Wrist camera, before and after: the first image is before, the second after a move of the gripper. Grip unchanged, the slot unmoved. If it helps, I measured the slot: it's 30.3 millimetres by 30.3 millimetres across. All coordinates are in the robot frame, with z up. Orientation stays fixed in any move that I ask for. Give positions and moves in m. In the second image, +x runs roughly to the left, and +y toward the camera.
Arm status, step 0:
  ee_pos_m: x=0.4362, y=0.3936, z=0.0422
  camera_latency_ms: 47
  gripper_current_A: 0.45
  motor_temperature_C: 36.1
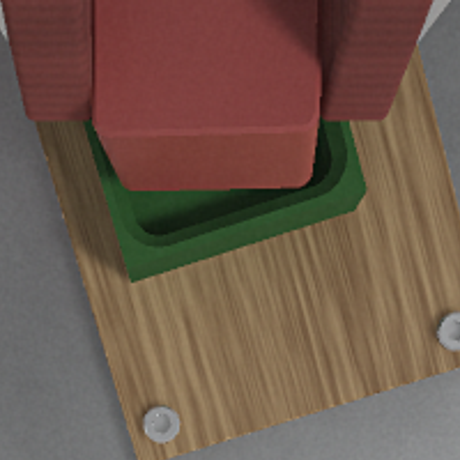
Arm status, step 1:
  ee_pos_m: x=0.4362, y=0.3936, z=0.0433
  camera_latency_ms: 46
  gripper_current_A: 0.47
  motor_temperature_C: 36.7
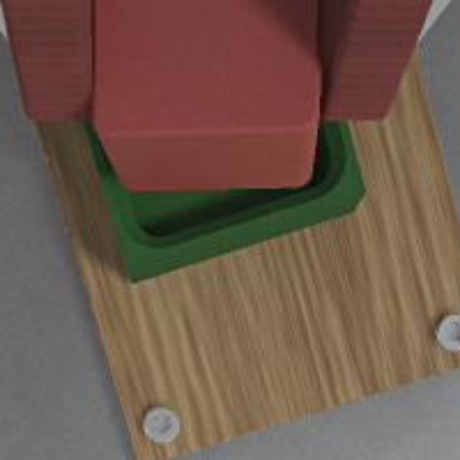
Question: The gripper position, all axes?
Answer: x=0.4362, y=0.3936, z=0.0433
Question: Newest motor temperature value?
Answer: 36.7 C
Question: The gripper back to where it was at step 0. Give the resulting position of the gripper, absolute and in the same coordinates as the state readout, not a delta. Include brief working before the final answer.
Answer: Now at x=0.4362, y=0.3936, z=0.0433
Move by x=0.0000, y=0.0000, z=-0.0011
x: 0.4362 + 0.0000 = 0.4362
y: 0.3936 + 0.0000 = 0.3936
z: 0.0433 - 0.0011 = 0.0422
=> x=0.4362, y=0.3936, z=0.0422
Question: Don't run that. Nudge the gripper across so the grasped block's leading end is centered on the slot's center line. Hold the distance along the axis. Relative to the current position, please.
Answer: x=0.0007, y=0.0000, z=0.0000
